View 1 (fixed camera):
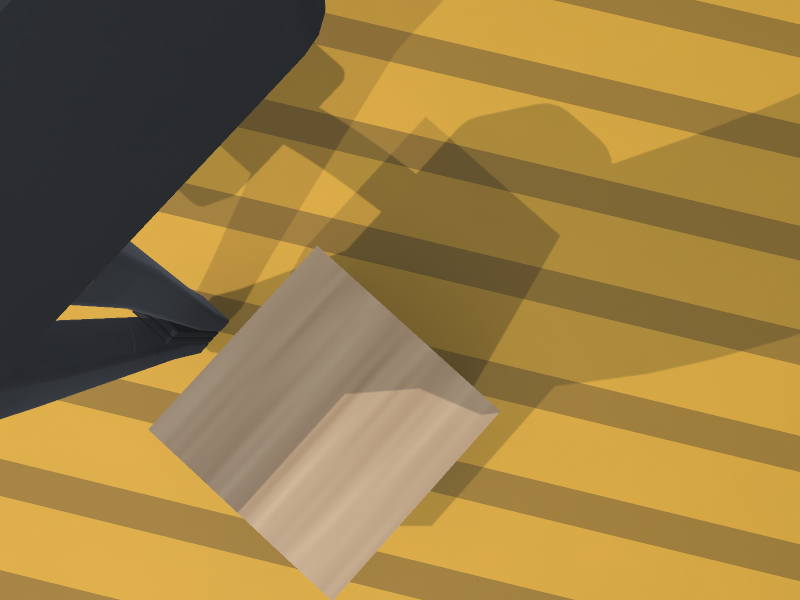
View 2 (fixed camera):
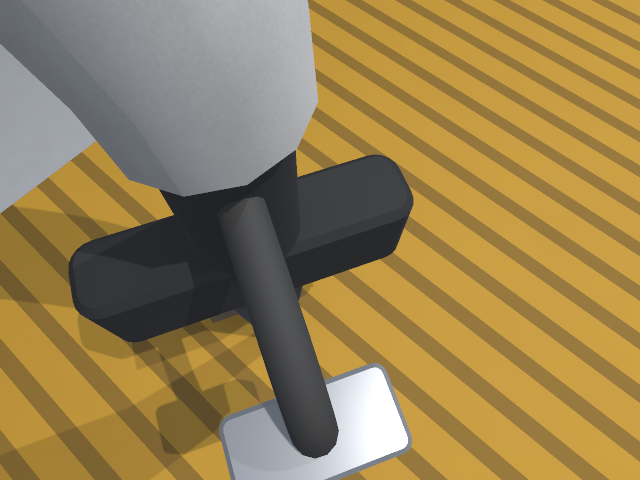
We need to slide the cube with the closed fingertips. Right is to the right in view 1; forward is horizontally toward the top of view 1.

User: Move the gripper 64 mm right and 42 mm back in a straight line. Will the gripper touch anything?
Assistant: Yes
